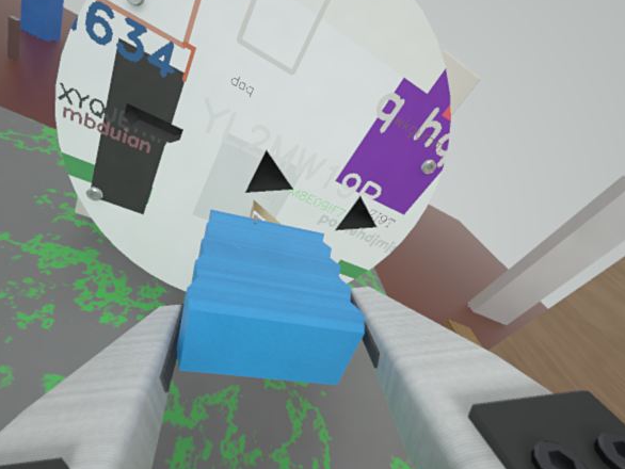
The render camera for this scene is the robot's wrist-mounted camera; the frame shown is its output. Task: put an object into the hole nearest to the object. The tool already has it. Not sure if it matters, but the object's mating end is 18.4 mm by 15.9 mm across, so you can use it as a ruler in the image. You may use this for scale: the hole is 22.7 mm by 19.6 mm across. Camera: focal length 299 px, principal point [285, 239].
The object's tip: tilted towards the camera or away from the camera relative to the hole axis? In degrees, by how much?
away, 8 deg
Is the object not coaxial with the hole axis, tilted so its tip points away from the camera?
yes
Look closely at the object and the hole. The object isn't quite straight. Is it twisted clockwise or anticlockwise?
anticlockwise
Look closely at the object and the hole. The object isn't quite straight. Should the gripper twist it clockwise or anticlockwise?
clockwise
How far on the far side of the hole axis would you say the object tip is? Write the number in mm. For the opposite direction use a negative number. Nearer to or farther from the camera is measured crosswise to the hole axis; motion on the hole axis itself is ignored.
7.4
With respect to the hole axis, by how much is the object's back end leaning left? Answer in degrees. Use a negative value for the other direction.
-1
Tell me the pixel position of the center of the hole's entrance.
[268, 178]
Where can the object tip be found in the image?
[261, 223]
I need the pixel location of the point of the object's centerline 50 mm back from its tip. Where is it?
[268, 309]
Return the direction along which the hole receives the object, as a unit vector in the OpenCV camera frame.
[-0.09, -0.59, 0.80]
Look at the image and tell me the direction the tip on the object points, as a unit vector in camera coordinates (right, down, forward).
[-0.11, -0.47, 0.88]
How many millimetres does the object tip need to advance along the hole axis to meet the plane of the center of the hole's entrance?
25.0 mm
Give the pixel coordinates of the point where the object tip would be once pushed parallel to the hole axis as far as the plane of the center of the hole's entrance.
[260, 193]
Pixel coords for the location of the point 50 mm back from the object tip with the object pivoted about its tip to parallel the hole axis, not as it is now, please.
[266, 328]
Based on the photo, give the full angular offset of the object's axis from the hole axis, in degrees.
8 deg
